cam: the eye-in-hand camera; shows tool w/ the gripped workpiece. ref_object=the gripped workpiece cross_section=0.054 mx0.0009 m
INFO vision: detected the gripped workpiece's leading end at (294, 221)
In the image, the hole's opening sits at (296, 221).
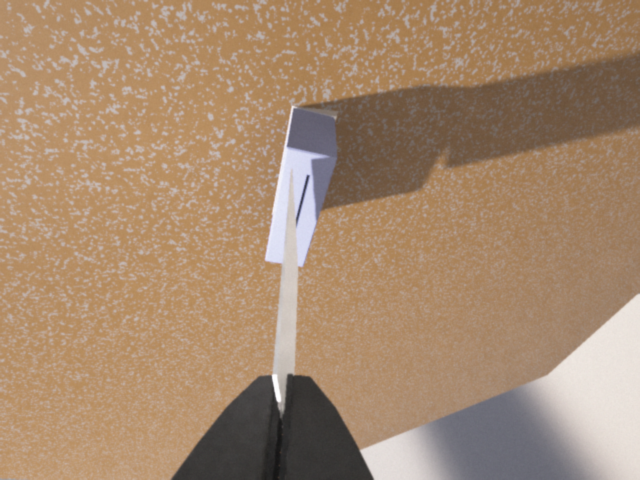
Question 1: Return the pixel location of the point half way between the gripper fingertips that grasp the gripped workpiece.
(286, 382)
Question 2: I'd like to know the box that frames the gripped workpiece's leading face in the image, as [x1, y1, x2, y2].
[290, 171, 298, 260]
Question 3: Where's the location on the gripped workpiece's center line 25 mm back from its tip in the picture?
(292, 259)
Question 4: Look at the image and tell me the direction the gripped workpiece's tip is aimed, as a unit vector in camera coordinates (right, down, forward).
[-0.02, -0.65, 0.76]
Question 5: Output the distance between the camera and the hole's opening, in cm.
15.9 cm
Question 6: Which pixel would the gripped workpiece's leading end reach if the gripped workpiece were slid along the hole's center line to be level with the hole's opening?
(295, 209)
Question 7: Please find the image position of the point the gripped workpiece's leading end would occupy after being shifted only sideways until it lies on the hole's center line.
(295, 232)
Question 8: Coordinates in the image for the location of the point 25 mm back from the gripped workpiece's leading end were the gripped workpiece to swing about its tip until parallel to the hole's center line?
(291, 261)
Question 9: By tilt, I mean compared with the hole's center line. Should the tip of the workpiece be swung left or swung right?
It should be swung right.
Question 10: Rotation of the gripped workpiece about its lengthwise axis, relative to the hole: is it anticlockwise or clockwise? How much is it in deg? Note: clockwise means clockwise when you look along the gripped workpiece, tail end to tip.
Anticlockwise, 13°
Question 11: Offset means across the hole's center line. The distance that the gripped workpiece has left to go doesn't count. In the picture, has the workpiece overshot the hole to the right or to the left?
It has overshot to the left.
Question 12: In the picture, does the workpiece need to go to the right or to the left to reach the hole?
It needs to go to the right.
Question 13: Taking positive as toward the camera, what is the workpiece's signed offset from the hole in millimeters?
+7.0 mm
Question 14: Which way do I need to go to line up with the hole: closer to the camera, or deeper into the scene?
Deeper into the scene.
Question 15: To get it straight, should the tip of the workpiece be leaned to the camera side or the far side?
Lean it 3° to the camera side.
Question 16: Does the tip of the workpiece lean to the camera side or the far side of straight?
It leans to the far side, by 3°.
